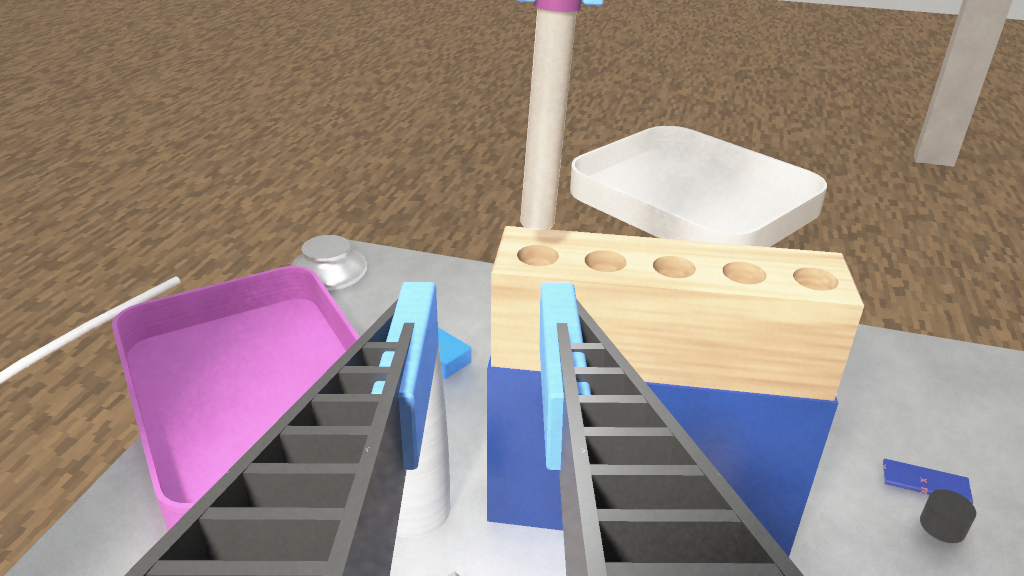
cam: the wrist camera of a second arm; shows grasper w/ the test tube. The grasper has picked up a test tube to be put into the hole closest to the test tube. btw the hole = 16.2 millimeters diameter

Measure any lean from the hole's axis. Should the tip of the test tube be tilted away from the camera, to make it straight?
Yes
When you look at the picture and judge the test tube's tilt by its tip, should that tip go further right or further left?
The tip should go further right.
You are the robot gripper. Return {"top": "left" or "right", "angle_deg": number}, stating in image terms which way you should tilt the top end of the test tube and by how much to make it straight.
{"top": "left", "angle_deg": 3}
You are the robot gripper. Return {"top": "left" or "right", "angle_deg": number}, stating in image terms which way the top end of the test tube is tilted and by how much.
{"top": "right", "angle_deg": 3}
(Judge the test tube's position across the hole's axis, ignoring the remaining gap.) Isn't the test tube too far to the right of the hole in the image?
No
